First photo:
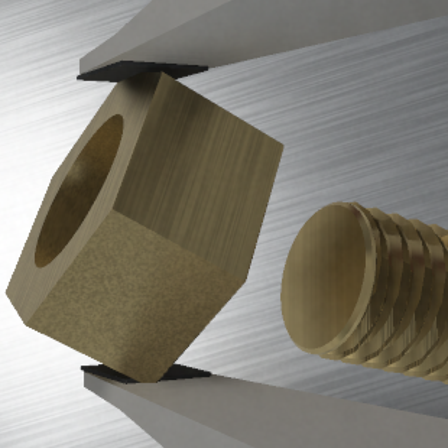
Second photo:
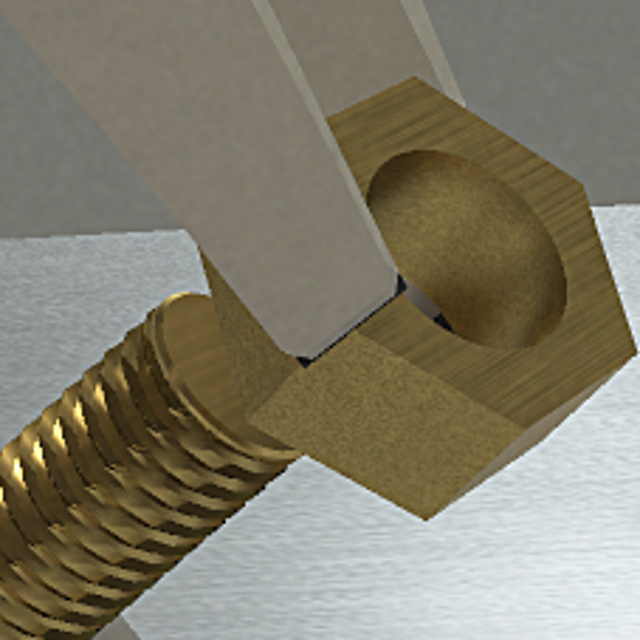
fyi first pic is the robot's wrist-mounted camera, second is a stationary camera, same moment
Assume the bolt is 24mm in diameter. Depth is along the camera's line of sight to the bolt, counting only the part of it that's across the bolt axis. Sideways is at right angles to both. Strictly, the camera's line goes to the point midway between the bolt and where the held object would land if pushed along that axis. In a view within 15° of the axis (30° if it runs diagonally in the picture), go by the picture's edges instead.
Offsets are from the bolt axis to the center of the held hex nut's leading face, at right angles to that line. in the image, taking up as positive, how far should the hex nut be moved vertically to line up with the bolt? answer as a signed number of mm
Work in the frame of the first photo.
+1.1 mm
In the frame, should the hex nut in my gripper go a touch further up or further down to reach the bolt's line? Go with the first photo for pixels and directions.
up
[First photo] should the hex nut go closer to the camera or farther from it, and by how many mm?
closer to the camera, 8.3 mm
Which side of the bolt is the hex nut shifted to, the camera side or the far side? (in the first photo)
The far side, 8.3 mm.
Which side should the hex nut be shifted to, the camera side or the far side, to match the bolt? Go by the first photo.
The camera side, 8.3 mm.
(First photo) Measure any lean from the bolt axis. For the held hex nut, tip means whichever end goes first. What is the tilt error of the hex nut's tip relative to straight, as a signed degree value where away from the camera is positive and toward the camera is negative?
-5°
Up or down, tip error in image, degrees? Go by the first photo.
Down 14°
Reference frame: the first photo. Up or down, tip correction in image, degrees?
Up 14°
